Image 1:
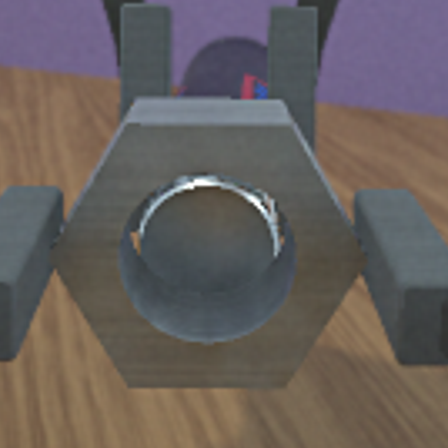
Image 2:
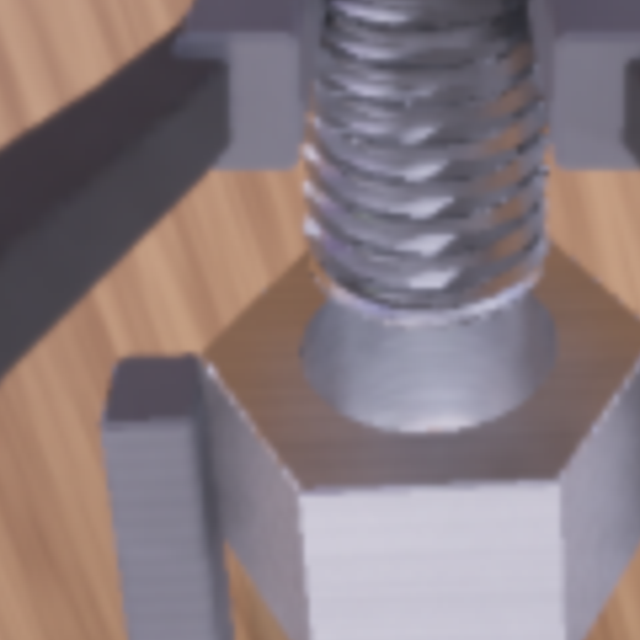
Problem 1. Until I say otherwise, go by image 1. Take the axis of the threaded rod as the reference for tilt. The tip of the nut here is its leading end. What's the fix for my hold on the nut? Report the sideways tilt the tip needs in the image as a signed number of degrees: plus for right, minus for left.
2.8°
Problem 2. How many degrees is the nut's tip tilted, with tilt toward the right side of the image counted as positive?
-2.8°
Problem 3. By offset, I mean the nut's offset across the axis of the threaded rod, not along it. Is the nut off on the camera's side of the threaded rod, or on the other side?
the camera's side
